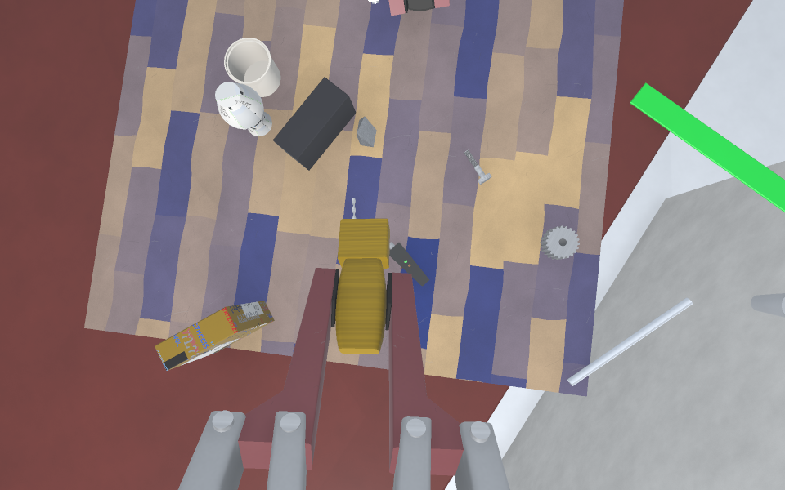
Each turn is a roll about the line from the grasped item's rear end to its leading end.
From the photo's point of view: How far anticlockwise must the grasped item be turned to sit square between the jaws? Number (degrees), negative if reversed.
-8
